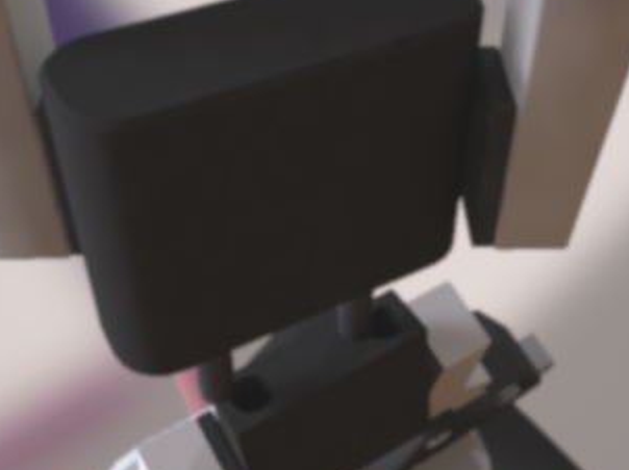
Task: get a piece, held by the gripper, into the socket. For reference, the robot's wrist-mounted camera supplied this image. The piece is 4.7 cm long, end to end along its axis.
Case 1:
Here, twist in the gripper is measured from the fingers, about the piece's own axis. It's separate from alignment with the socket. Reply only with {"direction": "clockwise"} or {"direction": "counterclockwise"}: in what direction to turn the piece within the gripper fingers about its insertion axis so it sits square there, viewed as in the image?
{"direction": "clockwise"}
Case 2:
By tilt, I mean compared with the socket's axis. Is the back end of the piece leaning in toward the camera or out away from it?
away
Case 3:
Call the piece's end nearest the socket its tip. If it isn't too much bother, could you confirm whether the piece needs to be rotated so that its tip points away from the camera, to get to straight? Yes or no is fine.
Yes
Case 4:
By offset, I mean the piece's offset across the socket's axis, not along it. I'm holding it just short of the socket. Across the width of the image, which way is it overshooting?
To the left.
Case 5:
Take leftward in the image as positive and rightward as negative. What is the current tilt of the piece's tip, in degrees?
6°
